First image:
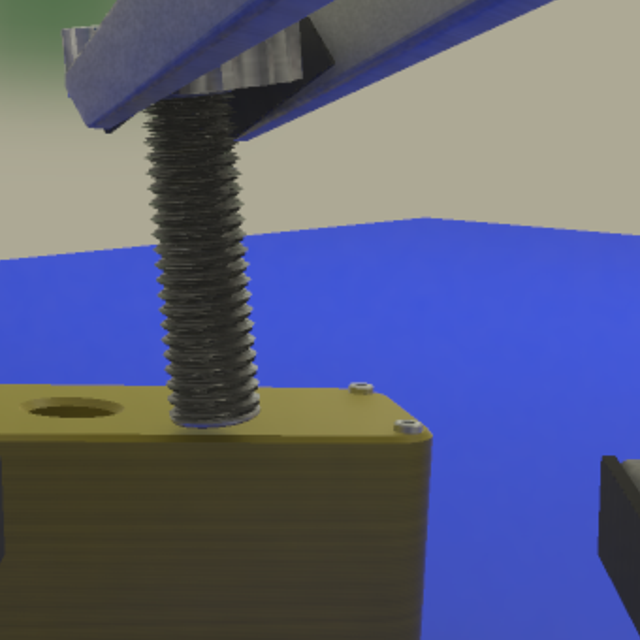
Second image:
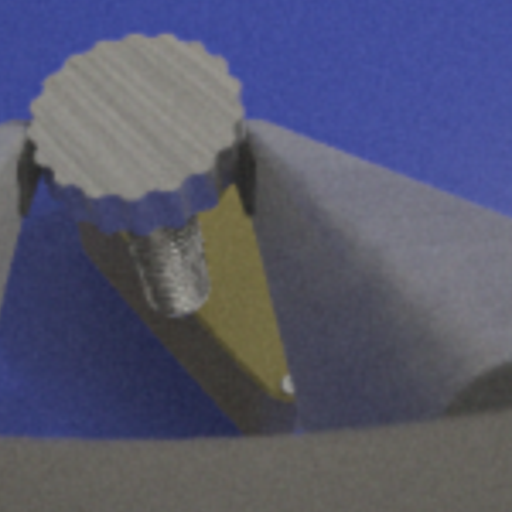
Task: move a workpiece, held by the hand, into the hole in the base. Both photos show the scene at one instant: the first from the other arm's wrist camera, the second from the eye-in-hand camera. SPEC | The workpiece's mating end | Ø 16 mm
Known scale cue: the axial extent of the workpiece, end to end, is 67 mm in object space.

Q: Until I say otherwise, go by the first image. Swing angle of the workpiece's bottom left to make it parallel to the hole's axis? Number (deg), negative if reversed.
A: 7
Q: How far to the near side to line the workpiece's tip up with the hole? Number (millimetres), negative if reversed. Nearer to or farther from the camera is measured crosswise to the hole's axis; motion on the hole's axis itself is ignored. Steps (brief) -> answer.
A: The first image: bottom at (215, 416), hole at (71, 407)
The second image: bottom at (177, 289), hole at (191, 182)
Let g be the gap along the axis, d the offset away from the first image's camera, and s the offset to the right in the first image
s ≈ 25.1 mm
In the first image it looks -1.1 mm out along the axis: 0.98 g + 0.2 d - 0.01 s = -1.1
In the second image it looks -2.4 mm across the axis (right is positive): 0.81 d + 0.58 s = -2.4
Solving: g = 3.4 mm, d = -20.9 mm
Answer: -20.9
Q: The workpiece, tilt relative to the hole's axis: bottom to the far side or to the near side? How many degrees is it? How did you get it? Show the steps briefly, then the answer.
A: If it were straight, the workpiece would be seen about 79° from end-on
It's seen about 75° from end-on
Its upper end leans 79 - 75 = 4° to the near side, so its bottom points to the far side
Answer: far side, 4°
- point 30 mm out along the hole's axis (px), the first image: (77, 242)
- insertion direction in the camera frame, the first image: [-0.05, 0.99, 0.11]
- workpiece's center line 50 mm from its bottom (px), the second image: (147, 166)
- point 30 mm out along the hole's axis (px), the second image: (193, 116)
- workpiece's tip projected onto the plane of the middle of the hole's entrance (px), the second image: (177, 294)
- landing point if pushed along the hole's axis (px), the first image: (214, 435)
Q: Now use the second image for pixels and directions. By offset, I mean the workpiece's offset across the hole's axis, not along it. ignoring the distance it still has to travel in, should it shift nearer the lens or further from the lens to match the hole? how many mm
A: further from the lens, 32.5 mm
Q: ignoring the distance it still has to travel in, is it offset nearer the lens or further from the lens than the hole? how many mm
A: nearer the lens, 32.5 mm
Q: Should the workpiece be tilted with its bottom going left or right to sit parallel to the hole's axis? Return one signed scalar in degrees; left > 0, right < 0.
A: 7
